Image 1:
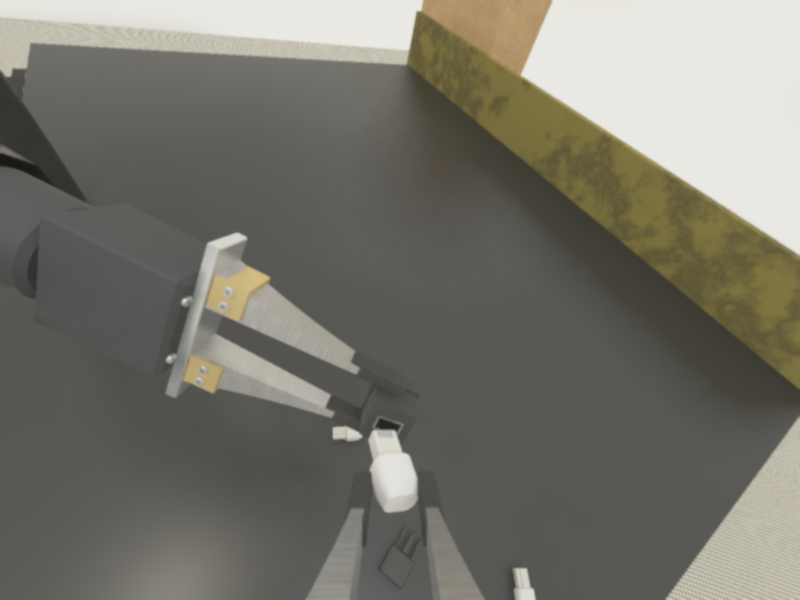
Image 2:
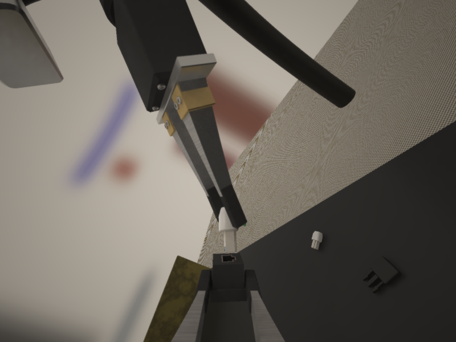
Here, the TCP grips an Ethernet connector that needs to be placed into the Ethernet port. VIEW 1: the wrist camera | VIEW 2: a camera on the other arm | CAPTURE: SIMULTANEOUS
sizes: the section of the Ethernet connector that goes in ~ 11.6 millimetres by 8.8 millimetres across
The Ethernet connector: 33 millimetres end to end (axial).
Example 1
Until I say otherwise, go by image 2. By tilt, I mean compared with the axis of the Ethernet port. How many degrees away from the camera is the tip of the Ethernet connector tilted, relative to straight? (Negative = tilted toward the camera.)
-18°

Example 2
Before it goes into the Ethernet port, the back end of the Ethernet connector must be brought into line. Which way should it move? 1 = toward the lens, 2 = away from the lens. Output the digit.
1

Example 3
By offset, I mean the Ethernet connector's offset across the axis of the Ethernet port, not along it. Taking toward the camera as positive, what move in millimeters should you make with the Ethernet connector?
-2 mm

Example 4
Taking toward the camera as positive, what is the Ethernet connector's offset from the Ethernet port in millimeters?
2 mm

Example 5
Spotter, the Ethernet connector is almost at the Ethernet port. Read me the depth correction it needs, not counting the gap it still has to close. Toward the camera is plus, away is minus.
-2 mm

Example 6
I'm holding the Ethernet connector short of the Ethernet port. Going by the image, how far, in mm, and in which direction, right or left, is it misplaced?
2 mm, right

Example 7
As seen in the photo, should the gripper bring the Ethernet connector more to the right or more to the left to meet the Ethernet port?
It should bring it more to the left.
